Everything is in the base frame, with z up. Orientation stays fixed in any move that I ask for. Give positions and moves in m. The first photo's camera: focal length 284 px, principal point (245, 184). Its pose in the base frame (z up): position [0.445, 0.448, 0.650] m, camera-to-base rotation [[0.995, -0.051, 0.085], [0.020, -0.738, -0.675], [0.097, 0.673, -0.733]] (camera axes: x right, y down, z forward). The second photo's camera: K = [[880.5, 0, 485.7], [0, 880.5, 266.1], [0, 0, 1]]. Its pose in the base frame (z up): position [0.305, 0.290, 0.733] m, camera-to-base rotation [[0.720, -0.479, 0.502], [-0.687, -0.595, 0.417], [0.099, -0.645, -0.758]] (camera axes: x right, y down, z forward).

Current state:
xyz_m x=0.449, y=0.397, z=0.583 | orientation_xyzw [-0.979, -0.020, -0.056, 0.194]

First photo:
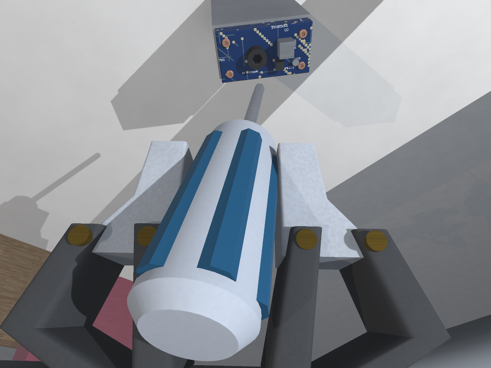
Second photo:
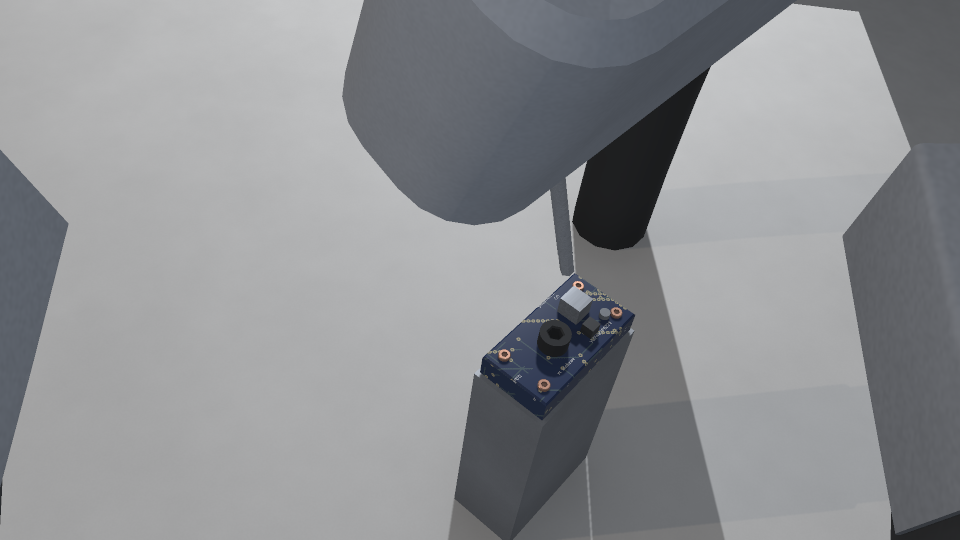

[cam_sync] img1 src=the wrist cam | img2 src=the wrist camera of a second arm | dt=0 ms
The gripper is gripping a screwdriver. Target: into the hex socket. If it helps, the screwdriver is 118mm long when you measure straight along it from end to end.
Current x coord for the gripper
0.449 m

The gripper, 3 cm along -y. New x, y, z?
x=0.449, y=0.367, z=0.583

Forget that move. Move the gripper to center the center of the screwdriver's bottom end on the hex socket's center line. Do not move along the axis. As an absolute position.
x=0.453, y=0.397, z=0.583
